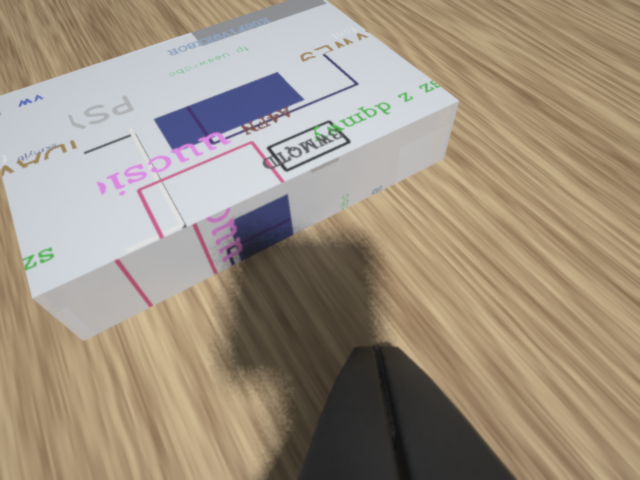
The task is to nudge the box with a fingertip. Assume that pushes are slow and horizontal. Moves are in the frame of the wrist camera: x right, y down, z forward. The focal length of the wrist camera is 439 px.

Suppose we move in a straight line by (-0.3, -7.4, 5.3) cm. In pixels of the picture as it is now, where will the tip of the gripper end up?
(348, 119)

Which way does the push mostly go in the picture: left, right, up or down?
up

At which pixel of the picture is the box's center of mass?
(222, 131)

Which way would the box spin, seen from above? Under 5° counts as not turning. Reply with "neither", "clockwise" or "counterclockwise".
counterclockwise
